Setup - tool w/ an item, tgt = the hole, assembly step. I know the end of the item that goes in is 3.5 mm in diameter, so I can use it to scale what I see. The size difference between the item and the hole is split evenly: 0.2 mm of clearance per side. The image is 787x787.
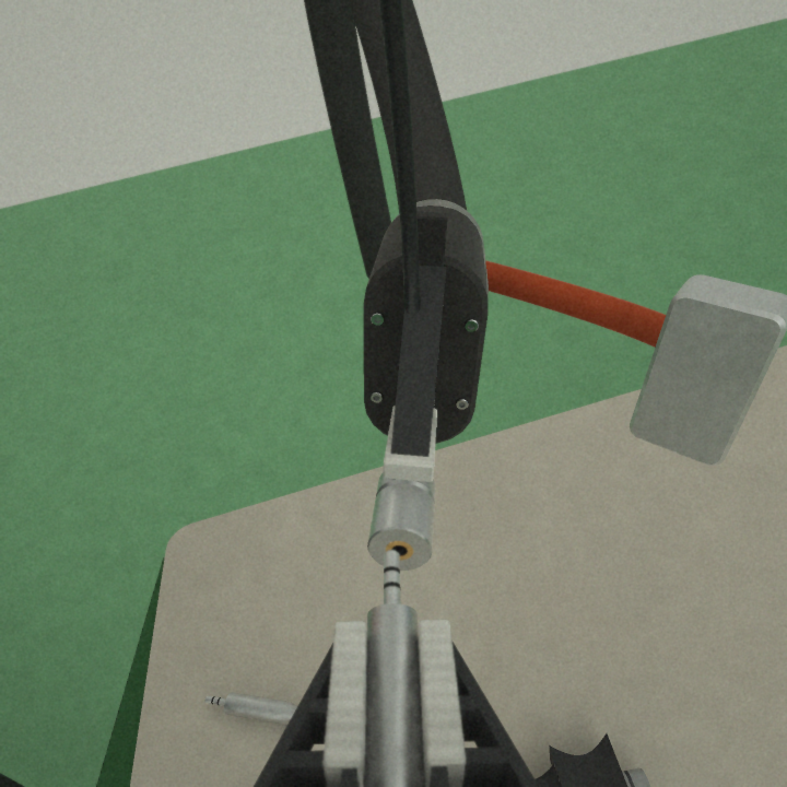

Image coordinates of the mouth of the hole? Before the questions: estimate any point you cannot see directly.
[399, 550]
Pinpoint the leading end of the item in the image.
[391, 552]
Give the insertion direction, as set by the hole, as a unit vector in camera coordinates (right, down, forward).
[0.10, -0.56, 0.82]
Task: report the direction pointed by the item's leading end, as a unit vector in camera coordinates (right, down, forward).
[-0.02, -0.69, 0.72]
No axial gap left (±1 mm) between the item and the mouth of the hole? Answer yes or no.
No
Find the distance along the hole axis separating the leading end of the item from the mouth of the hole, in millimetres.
8.5
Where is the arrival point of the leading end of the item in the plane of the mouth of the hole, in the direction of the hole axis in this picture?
[395, 523]
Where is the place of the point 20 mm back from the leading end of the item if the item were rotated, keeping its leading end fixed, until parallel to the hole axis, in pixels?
[380, 636]
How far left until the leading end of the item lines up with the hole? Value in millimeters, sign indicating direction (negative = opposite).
-1.8
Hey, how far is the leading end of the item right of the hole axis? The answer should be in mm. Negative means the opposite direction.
-1.8
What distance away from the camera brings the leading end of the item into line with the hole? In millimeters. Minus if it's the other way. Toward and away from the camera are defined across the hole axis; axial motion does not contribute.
9.1
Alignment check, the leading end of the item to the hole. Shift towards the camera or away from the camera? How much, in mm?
9.1 mm away
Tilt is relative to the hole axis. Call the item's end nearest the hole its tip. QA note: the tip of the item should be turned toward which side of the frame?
Right
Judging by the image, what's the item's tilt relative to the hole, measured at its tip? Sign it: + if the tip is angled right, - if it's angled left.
-7°
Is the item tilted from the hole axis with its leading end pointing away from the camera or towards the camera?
Towards
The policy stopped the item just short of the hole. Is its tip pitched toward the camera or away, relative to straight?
Its tip is pitched toward the camera.
